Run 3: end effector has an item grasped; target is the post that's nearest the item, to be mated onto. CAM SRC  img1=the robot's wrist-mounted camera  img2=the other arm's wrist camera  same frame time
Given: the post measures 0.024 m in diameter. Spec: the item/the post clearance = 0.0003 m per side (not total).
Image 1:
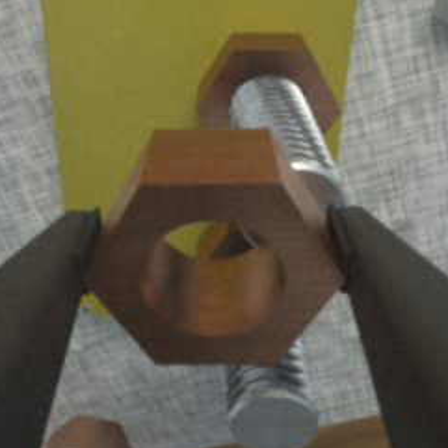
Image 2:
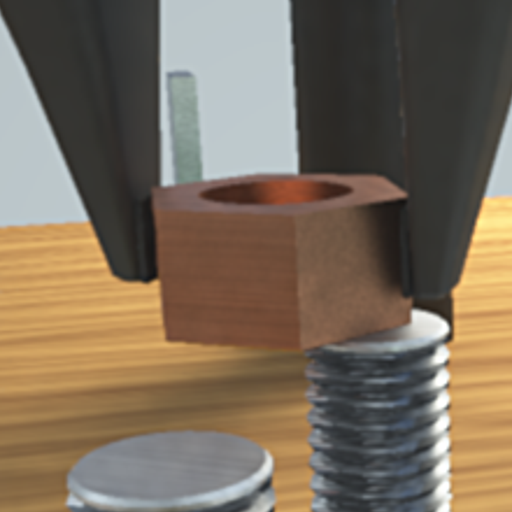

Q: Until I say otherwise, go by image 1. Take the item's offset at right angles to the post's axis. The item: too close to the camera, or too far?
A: Too close
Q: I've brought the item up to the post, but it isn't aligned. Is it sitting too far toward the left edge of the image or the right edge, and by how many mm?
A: The left edge, 16 mm
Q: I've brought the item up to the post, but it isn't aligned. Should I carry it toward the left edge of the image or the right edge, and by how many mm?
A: The right edge, 16 mm
